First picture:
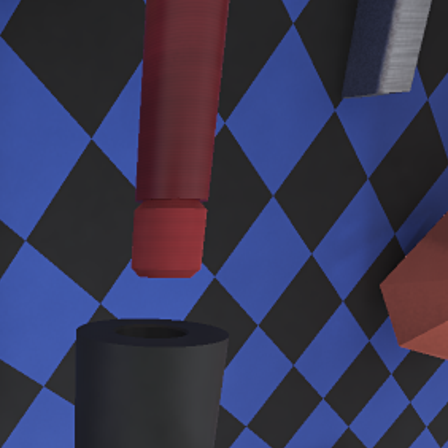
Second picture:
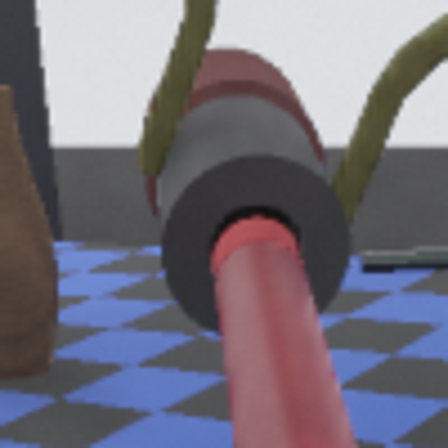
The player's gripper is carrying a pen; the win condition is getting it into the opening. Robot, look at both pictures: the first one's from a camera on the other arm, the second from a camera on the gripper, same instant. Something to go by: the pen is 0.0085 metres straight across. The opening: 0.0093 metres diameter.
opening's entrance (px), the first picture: (150, 330)
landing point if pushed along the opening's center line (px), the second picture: (250, 238)
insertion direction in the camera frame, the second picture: [0.00, -0.47, 0.88]
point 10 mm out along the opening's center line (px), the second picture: (263, 280)
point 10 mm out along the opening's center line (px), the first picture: (156, 250)
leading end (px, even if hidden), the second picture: (255, 257)
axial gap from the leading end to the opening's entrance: 7 mm
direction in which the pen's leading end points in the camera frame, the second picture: [0.01, -0.49, 0.87]
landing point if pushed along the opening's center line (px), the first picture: (160, 332)
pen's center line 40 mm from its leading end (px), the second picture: (290, 425)
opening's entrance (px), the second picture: (255, 251)
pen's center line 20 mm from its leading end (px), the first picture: (180, 85)
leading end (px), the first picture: (164, 276)

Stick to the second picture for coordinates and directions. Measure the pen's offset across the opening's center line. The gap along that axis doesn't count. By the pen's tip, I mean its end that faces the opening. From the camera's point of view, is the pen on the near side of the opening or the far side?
The near side.

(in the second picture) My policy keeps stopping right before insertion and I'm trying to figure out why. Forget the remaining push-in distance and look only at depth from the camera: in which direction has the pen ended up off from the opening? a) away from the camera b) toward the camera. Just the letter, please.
b

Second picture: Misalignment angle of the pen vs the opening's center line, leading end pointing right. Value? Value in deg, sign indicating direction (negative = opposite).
1

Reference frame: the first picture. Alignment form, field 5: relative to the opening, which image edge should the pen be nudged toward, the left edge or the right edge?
Left edge

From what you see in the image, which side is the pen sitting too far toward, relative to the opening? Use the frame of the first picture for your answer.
The right
